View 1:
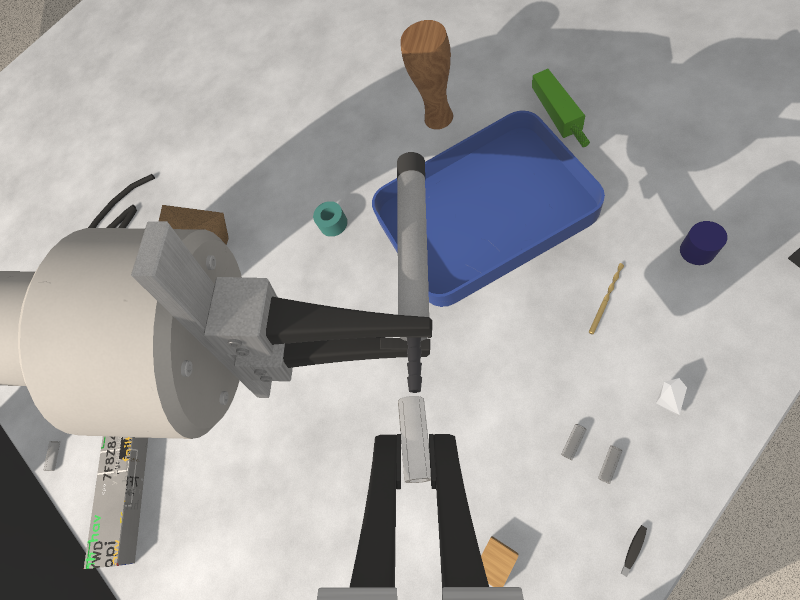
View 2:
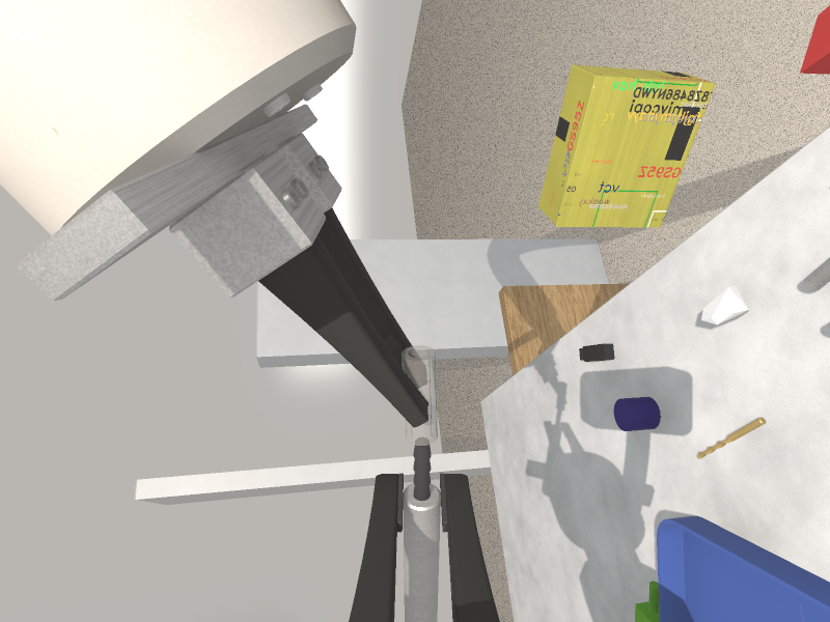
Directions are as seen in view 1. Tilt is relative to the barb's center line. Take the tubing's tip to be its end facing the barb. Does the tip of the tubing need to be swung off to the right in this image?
Yes.

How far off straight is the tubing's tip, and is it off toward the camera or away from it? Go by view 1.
2°, away from the camera

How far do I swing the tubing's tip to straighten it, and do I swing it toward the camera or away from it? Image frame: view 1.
2°, toward the camera

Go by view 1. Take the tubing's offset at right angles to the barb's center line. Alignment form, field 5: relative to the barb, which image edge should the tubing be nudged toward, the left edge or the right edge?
Right edge

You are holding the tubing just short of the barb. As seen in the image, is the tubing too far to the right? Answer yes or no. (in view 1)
No
